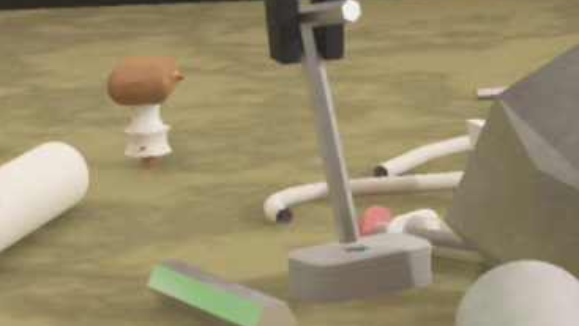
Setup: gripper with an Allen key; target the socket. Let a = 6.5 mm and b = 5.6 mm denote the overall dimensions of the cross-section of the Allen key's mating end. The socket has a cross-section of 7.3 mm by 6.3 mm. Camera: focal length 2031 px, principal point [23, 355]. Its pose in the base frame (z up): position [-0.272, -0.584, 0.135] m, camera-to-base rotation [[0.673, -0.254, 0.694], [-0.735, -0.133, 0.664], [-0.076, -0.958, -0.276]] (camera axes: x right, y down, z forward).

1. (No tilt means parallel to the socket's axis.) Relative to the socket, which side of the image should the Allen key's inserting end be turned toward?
Left
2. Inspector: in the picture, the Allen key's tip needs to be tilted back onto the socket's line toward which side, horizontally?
Left
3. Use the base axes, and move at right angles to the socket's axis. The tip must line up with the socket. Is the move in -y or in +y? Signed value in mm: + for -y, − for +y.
0.6
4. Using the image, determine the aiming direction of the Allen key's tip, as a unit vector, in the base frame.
[0.05, -0.17, -0.98]
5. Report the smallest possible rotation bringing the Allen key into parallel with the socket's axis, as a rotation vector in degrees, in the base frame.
[10, 3, 0]
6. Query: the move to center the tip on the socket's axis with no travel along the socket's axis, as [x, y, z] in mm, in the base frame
[1.4, -0.6, 0.0]
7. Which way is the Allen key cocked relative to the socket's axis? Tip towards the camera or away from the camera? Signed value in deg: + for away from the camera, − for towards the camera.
-3
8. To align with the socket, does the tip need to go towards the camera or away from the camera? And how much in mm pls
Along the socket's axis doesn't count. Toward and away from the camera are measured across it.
0.8 mm away
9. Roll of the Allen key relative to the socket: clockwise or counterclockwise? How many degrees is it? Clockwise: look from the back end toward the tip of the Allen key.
Can't tell exactly from this view: somewhere between 20 degrees clockwise and 14 degrees counterclockwise. A closer look or another angle would help.
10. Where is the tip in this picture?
[350, 241]
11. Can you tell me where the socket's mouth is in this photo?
[354, 248]
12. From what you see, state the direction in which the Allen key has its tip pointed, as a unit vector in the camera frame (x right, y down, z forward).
[0.23, 0.95, 0.20]
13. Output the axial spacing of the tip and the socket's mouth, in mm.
2.3
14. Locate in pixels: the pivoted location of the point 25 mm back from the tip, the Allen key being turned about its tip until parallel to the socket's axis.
[347, 159]
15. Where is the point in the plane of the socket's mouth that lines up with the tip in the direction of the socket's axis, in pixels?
[350, 249]
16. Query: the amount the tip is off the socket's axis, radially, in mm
1.5
